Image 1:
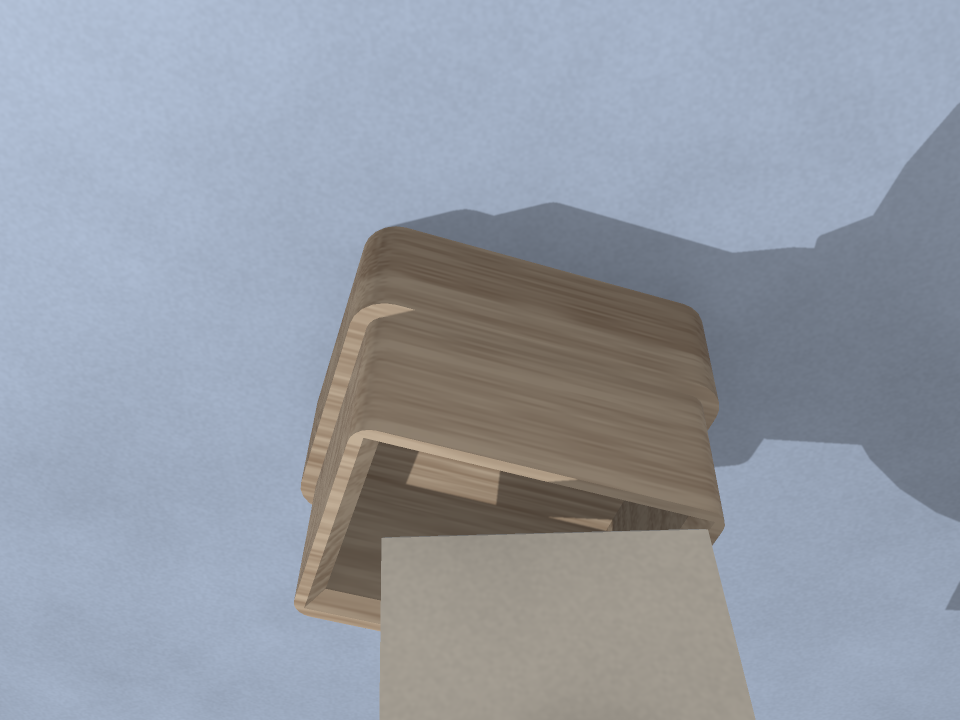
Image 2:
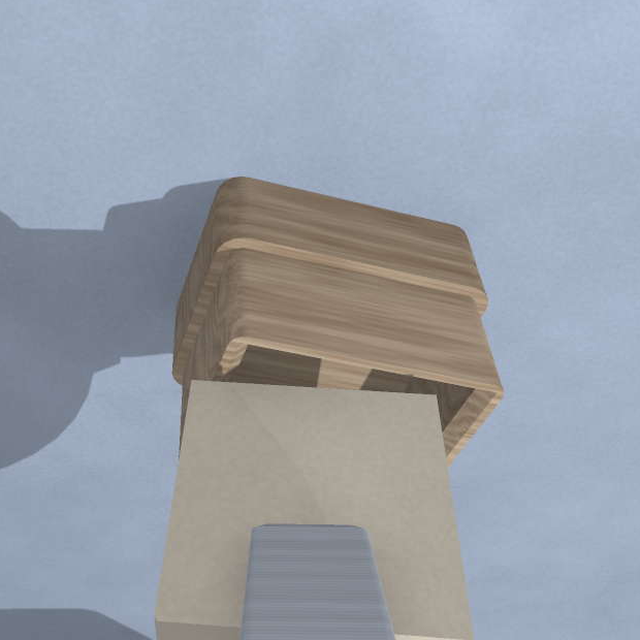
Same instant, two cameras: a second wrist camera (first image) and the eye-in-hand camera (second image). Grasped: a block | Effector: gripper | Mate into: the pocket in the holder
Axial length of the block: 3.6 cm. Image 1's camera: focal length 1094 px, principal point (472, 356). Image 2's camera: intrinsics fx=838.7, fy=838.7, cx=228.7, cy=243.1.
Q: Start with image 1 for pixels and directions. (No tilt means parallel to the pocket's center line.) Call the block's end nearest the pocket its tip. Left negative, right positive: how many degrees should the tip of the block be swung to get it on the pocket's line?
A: 4°
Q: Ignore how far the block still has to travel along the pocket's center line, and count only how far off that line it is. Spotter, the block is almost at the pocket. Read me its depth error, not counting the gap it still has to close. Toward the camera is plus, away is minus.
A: -1 mm
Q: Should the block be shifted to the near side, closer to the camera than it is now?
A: Yes
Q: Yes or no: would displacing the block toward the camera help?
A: Yes
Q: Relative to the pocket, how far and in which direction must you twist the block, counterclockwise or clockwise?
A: Twist it 16° clockwise.
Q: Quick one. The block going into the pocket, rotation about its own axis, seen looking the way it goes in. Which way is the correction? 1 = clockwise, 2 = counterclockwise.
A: 1
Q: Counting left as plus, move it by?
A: 4 mm
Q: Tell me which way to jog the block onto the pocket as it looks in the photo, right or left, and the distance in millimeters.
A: Left, 4 millimeters
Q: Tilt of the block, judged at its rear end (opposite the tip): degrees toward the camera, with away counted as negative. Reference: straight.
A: -4°
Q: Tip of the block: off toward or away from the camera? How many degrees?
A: Toward, 4°
